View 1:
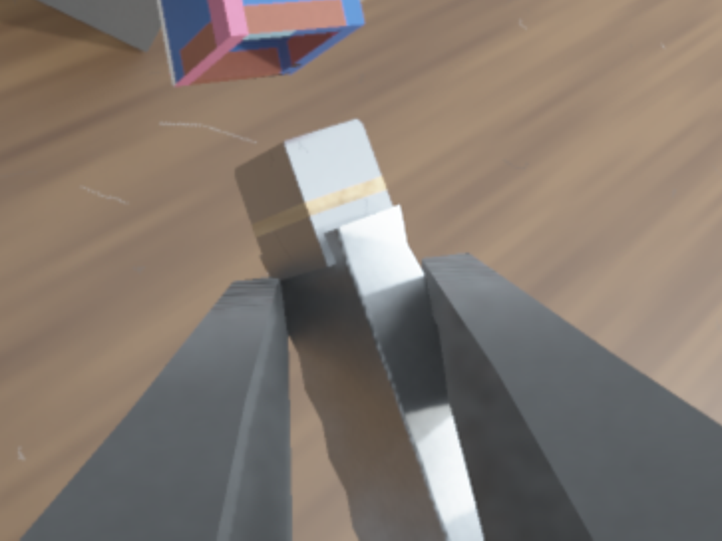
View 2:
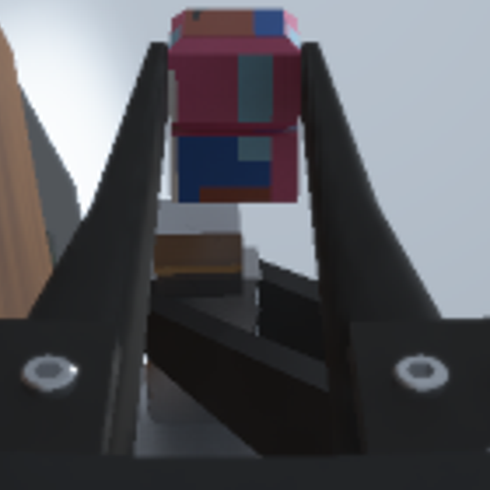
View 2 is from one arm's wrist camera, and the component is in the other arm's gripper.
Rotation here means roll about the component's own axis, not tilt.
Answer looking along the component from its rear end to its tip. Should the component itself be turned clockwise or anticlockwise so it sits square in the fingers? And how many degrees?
Anticlockwise, 29 degrees
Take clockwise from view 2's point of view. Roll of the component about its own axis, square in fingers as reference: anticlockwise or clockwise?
Anticlockwise
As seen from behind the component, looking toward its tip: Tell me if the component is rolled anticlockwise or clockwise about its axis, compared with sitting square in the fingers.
Clockwise
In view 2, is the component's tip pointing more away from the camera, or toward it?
Toward
